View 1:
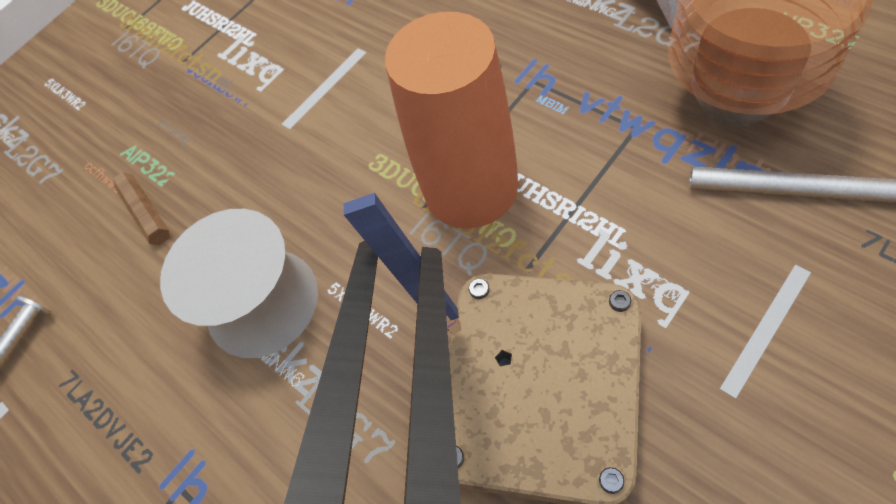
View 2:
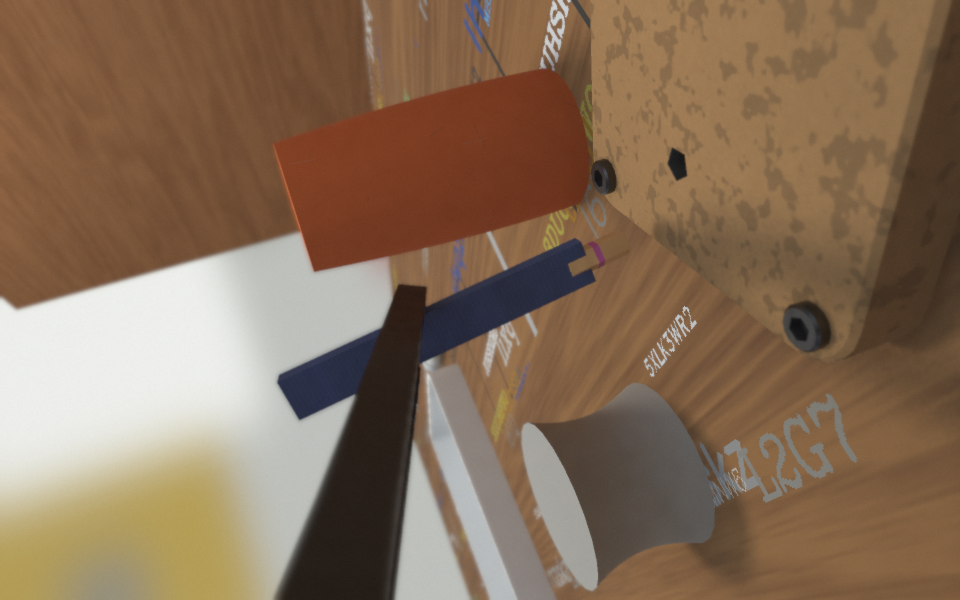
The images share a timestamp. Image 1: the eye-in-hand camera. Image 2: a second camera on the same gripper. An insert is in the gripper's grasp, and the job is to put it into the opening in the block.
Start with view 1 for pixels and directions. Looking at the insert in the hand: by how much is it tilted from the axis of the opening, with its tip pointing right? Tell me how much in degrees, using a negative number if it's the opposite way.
9.1

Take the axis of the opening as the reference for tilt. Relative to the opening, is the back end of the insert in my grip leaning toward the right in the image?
No

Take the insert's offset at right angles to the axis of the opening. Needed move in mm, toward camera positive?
10.3 mm

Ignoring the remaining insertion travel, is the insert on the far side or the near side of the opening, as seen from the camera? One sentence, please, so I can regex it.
It is on the far side.

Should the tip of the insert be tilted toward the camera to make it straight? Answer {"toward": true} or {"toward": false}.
{"toward": false}

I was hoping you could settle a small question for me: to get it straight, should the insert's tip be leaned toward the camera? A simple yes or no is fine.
No

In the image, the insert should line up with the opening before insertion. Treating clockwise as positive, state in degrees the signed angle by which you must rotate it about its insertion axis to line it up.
+17.8°

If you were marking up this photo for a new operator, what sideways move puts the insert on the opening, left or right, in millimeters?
Right, 9.4 mm

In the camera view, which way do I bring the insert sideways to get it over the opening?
To the right
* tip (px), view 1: (454, 327)
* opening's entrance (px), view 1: (503, 358)
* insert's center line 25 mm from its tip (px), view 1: (417, 279)
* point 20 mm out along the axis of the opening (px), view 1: (496, 330)
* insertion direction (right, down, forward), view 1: [0.16, 0.47, 0.87]
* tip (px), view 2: (624, 241)
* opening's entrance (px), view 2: (677, 164)
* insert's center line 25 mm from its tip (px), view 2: (470, 312)
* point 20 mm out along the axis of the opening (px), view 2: (539, 204)
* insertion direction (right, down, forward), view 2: [0.93, -0.30, 0.23]
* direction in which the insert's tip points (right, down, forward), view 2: [0.91, -0.42, 0.04]
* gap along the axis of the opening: 4.8 mm
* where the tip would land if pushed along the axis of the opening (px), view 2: (652, 232)
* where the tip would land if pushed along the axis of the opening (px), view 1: (457, 334)
